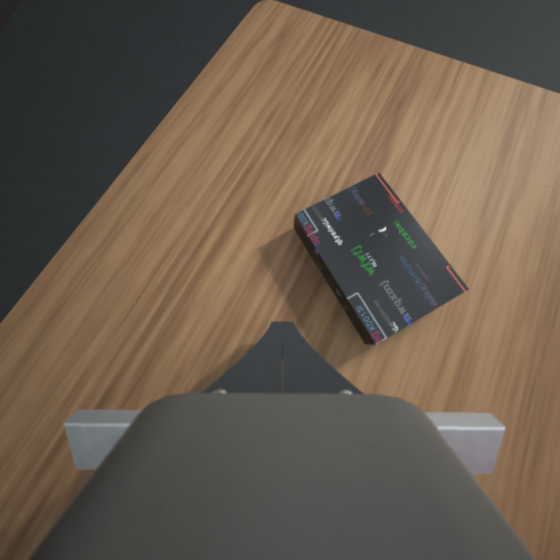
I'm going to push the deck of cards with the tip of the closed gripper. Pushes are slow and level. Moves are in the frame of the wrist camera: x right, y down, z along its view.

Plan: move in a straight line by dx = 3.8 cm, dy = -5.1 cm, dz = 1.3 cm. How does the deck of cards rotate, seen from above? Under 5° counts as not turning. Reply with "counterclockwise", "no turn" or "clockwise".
clockwise

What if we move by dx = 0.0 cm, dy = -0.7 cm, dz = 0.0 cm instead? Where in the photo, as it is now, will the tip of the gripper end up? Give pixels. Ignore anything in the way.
[282, 321]

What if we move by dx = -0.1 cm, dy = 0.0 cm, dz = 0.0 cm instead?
[281, 332]
